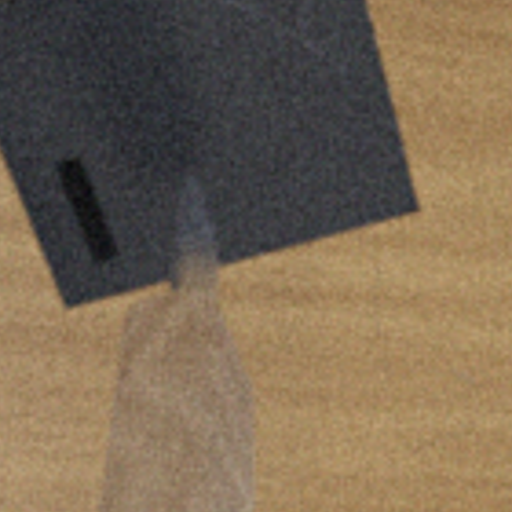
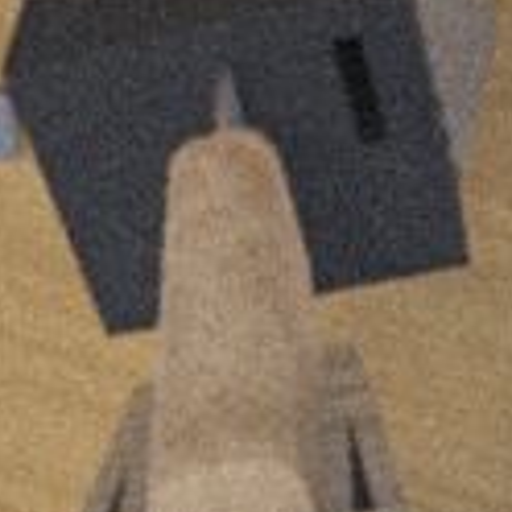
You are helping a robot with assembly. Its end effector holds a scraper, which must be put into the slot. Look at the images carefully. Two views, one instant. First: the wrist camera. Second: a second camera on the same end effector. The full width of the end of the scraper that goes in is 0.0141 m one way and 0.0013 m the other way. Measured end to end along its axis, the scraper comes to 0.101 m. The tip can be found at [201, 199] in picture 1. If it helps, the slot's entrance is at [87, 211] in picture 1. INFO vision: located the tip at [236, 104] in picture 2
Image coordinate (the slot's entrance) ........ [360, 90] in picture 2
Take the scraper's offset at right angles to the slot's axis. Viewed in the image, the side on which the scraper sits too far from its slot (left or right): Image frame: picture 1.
Right
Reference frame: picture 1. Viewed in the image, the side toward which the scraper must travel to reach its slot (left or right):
Left
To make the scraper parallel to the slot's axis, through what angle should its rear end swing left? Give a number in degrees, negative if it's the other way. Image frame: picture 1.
-1
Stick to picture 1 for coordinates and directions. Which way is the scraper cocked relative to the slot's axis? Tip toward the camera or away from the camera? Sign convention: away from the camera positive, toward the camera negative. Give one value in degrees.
-10
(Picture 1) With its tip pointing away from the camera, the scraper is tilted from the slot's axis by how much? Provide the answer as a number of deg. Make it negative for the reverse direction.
-10
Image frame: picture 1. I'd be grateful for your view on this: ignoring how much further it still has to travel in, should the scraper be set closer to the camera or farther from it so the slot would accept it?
farther
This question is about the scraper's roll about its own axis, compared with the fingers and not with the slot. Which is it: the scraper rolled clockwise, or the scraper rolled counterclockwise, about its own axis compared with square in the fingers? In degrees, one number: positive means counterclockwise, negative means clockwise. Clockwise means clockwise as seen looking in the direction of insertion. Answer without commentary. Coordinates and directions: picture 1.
0
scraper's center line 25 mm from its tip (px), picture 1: [193, 309]
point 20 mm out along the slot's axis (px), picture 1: [76, 276]
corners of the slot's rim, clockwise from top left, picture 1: [54, 164], [80, 156], [119, 257], [94, 265]
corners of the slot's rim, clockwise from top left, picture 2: [330, 40], [360, 33], [388, 139], [359, 145]
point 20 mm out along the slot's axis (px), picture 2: [365, 174]
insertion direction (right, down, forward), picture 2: [0.01, -0.52, 0.86]
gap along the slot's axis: 1.0 mm
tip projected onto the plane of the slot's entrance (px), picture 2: [236, 100]
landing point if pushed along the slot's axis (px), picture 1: [201, 196]
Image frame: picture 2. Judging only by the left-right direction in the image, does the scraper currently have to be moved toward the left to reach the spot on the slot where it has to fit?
No
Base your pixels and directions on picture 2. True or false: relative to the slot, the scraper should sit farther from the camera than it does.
False
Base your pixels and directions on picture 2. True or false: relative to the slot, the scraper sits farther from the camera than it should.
True
